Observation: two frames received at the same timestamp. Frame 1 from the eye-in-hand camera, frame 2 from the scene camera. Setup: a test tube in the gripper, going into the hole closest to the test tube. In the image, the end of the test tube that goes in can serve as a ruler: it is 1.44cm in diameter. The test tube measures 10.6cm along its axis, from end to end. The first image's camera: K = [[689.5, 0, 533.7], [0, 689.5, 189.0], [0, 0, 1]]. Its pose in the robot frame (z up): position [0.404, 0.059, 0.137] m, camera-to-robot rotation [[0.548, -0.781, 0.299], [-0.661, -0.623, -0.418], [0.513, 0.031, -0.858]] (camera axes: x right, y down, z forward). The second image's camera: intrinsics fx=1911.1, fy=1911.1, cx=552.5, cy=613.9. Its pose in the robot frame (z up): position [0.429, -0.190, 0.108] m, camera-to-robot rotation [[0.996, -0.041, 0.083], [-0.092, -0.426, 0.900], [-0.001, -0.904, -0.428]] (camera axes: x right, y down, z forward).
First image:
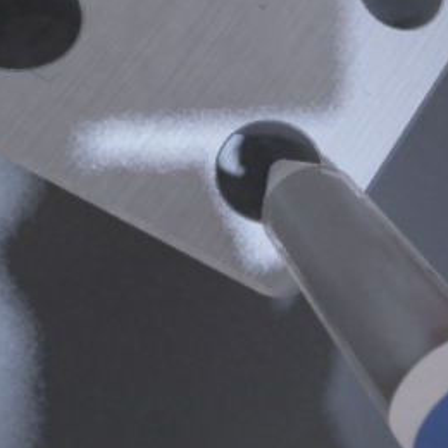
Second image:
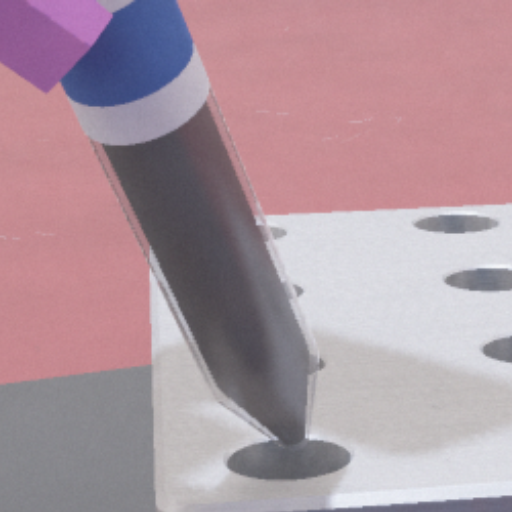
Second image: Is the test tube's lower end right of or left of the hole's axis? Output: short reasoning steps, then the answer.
Tip at [295, 441], hole at [289, 456]
Gap along the axis ≈ 2.3 mm
Pushed straight in, it lands at [296, 457]
Its miss has a component of 7.4 px right
Scale that way ≈ 7.86 px/mm
Offset = 7.4 / 7.86 = 0.9 mm
So: Right
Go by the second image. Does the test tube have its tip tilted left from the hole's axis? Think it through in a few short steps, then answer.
Tip at [295, 441]
50 mm back along its center line: [153, 122]
If it were straight, that would be at [270, 36]
The difference has a component of 117.8 px left
At about 9.03 px/mm, that's 117.8 / 9.03 = 13.0 mm
Its rear end leans asin(13.0 / 50) = 15° that way, so its tip points right
So: No
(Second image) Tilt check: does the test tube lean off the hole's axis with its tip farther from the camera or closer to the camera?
Farther
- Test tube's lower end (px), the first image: [281, 169]
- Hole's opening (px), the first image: [271, 172]
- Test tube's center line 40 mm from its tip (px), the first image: [397, 320]
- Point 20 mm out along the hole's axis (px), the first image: [299, 173]
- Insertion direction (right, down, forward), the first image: [-0.51, -0.03, 0.86]
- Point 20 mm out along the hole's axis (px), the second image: [279, 305]
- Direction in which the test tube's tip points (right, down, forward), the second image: [0.20, 0.62, 0.76]
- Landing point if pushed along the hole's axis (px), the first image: [278, 169]
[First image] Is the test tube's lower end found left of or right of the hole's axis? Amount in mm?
Right, 1.0 mm
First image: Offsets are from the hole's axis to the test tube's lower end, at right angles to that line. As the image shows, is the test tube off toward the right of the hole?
Yes
